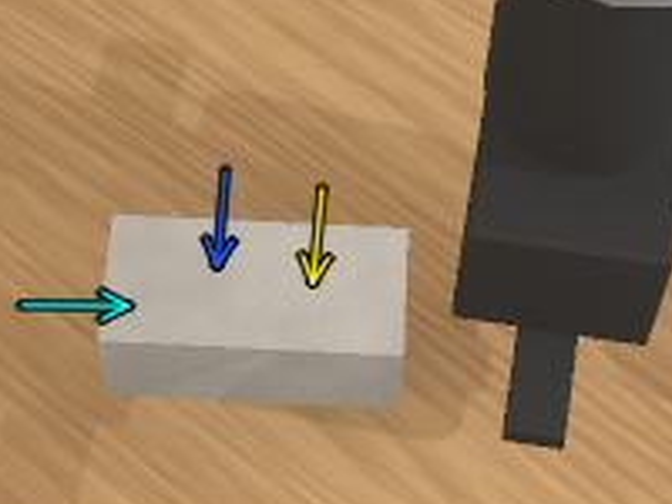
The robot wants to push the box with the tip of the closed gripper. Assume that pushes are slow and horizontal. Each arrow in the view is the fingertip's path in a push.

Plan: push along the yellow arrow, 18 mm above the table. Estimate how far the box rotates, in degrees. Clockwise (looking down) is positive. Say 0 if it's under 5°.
20
